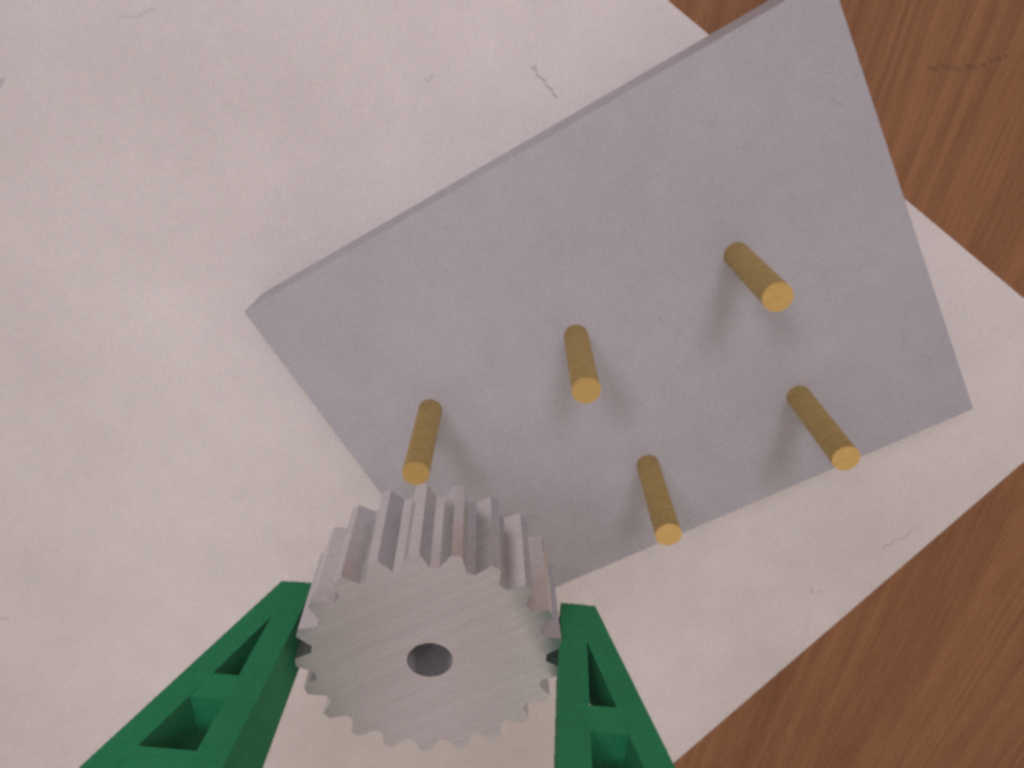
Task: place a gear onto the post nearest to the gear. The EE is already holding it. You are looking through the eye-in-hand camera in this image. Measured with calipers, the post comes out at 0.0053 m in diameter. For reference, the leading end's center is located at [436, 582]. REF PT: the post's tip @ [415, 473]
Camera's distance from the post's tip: 14.5 cm
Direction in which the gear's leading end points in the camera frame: [-0.04, -0.44, 0.90]
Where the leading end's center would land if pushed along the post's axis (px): [456, 444]
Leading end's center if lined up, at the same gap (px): [382, 616]
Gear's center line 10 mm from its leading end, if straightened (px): [428, 633]
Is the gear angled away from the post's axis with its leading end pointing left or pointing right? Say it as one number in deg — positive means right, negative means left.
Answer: -2
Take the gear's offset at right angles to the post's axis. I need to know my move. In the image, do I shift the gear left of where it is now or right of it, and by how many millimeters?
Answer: Left of it, 7 mm
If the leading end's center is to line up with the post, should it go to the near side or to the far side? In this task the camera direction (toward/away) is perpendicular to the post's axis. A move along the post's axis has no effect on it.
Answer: Far side
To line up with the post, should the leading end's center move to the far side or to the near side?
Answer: Far side
